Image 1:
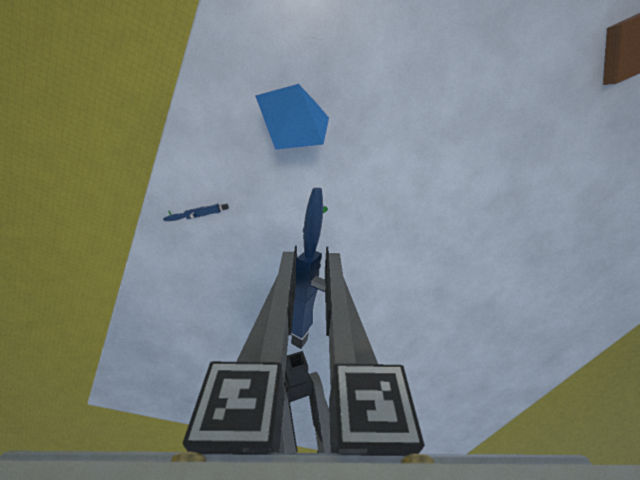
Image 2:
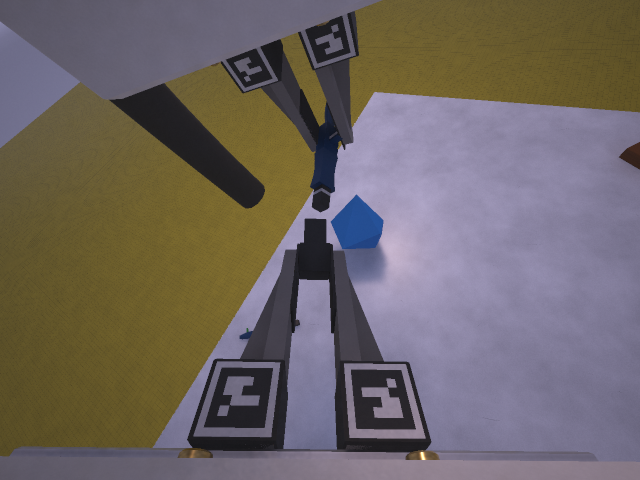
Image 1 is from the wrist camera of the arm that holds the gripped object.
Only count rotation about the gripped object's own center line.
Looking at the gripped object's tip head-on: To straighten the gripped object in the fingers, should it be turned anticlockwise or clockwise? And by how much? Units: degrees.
clockwise, 29°
